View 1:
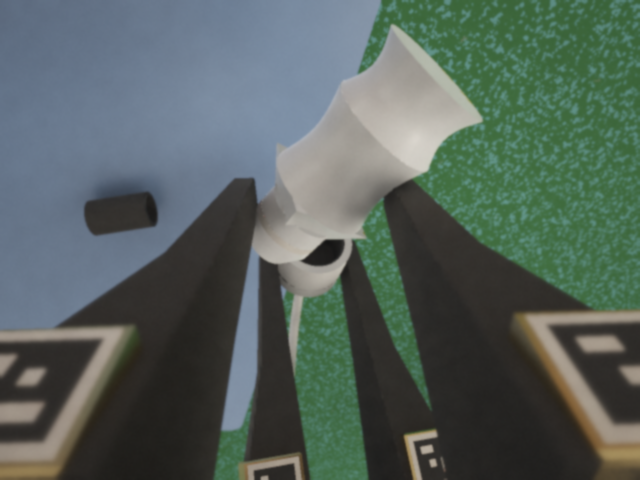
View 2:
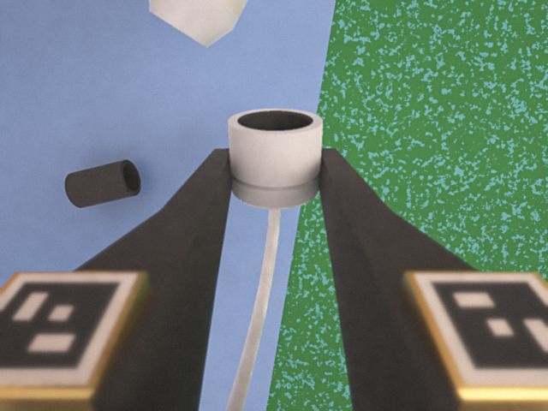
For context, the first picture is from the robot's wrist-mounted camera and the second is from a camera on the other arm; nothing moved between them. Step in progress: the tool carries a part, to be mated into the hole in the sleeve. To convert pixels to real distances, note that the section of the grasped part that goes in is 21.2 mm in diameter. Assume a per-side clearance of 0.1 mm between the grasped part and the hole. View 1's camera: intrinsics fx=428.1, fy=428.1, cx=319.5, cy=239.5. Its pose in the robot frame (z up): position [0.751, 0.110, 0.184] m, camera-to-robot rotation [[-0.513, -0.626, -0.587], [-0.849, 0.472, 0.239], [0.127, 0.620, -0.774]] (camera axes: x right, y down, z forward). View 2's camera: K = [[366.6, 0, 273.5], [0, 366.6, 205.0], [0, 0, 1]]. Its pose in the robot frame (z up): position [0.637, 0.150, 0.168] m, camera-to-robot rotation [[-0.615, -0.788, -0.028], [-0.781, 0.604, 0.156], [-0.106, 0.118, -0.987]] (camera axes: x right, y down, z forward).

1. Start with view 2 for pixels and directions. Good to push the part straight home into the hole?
Not yet. Tilt the part's tail end 32 degrees left and 7 degrees closer to the camera, pivoting on its leading end. Move the part 24.1 mm right and 12.5 mm farther from the camera. Then slide it straight in.
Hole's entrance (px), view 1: [315, 240]
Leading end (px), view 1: [268, 244]
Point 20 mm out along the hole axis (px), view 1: [326, 211]
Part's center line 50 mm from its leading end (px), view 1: [383, 127]
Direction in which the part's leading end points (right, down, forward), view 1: [-0.64, 0.59, 0.50]
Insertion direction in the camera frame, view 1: [-0.20, 0.50, 0.84]
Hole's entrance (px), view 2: [275, 119]
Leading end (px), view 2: [179, 30]
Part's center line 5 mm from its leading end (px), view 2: [188, 9]
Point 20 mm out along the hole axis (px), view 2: [275, 48]
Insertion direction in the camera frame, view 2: [0.00, 0.88, 0.47]
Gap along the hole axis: 25.4 mm
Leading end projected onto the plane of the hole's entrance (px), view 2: [191, 135]
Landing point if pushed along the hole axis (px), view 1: [261, 279]

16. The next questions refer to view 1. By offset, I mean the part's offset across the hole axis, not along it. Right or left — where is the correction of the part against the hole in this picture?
Right

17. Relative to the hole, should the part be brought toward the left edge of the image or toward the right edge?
It should be brought toward the right edge.
